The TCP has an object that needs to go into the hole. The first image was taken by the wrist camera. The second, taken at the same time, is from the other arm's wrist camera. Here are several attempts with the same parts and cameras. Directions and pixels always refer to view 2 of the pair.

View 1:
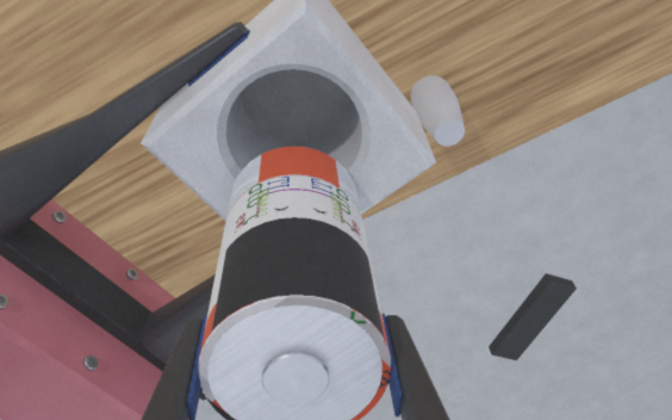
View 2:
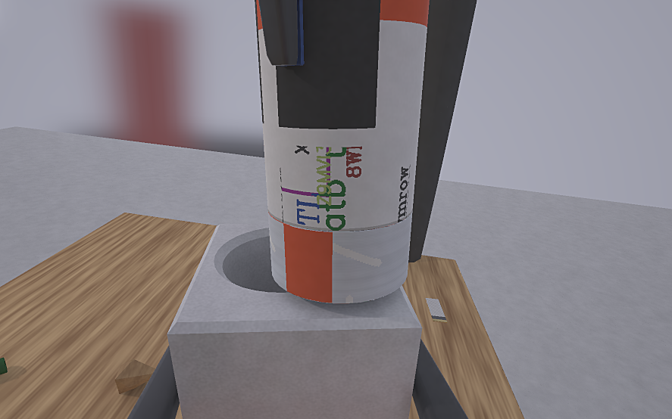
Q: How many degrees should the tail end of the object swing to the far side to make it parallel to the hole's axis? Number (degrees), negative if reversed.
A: -3
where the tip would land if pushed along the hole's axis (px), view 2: (338, 274)
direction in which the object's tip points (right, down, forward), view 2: [0.02, 0.93, 0.36]

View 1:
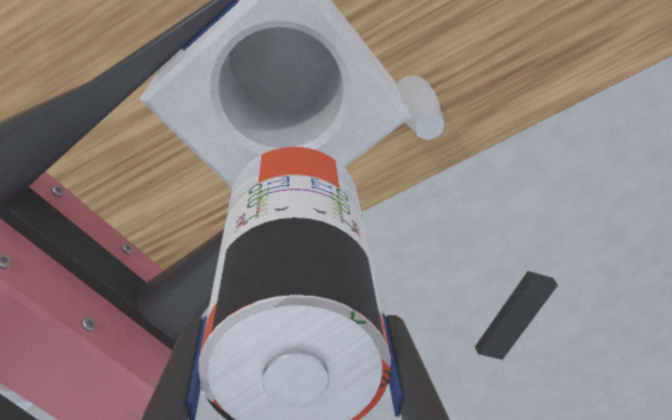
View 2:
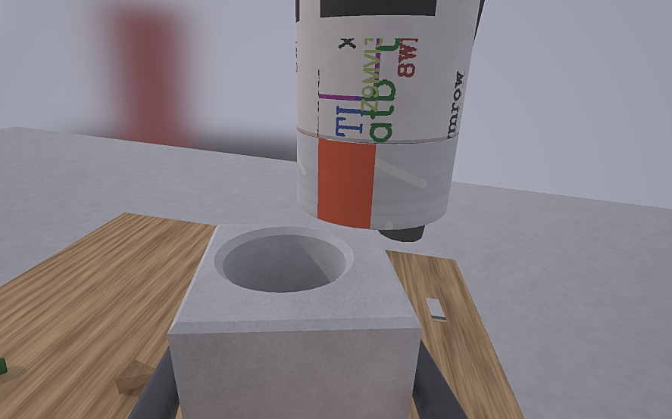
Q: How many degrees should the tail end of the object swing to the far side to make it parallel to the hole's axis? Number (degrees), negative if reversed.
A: 0
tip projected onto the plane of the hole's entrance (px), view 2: (365, 276)
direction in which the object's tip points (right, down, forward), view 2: [-0.01, 0.92, 0.40]

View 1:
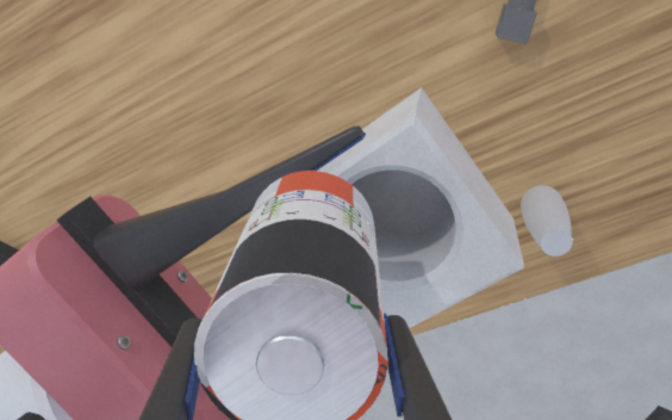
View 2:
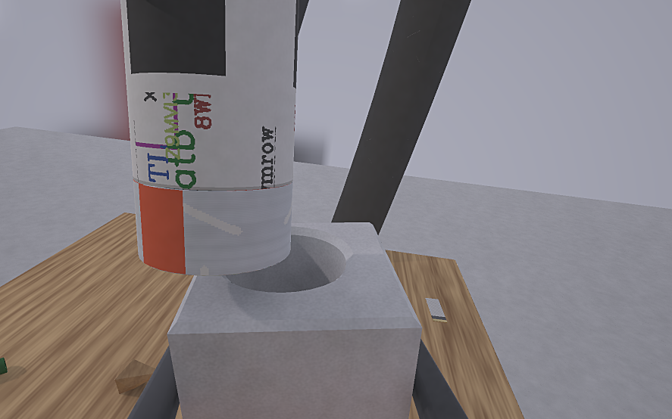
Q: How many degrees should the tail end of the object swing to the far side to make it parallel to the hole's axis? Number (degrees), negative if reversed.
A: -9
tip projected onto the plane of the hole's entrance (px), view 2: (221, 284)
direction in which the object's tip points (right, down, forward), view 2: [-0.05, 0.97, 0.25]

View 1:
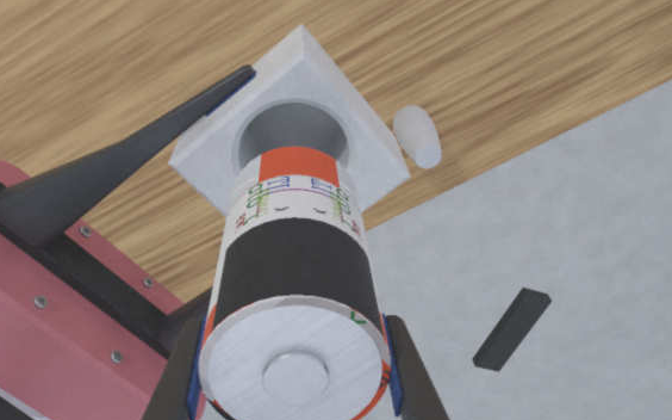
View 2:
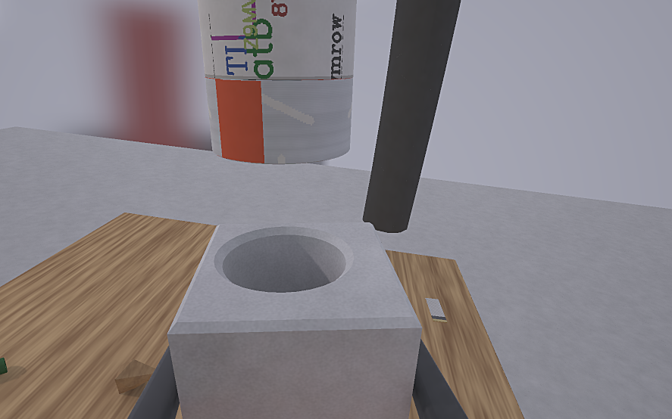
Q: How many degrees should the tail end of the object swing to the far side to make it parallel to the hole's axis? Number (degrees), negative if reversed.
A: 0
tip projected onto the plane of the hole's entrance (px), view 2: (284, 254)
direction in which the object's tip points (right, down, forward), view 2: [-0.01, 0.92, 0.40]
